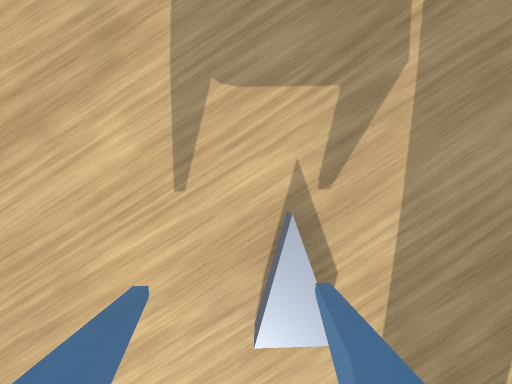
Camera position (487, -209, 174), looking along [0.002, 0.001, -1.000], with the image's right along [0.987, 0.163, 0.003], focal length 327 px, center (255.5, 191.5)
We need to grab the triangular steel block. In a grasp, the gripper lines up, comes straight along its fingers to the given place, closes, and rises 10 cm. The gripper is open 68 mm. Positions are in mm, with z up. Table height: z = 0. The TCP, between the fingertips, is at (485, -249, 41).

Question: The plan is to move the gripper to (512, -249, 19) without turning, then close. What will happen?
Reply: It's held firmly, and lifts cleanly.
